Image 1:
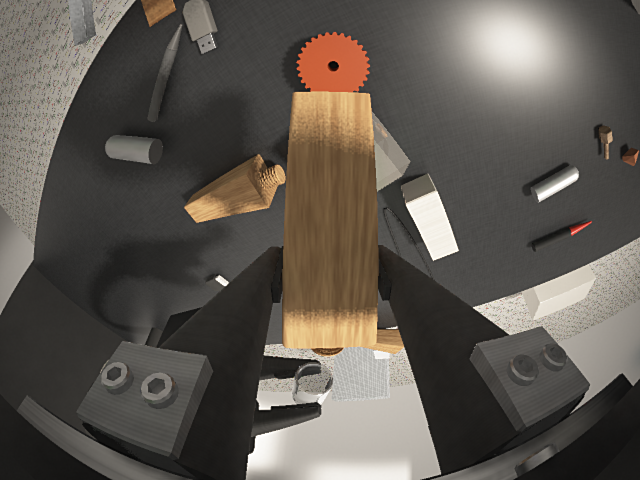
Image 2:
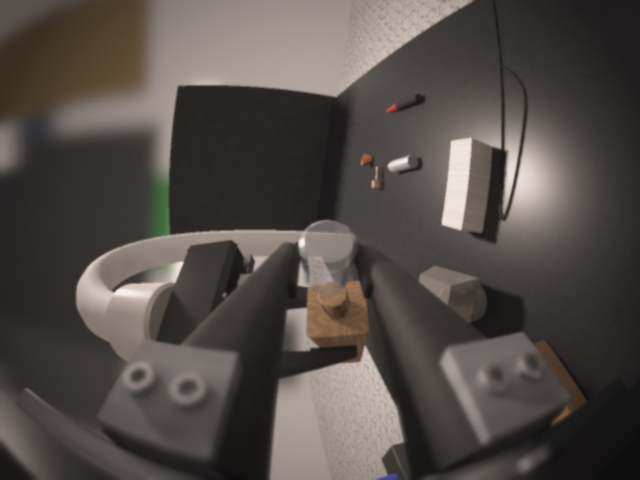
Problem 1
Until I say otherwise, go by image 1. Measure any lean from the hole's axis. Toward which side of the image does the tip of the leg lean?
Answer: Right
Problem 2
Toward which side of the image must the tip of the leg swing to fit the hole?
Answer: Left
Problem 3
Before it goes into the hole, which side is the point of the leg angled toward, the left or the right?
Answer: It's angled toward the right.
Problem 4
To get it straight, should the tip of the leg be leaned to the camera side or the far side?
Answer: Lean it 7.8° to the far side.
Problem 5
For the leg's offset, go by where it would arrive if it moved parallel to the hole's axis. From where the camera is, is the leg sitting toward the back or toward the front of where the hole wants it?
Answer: back
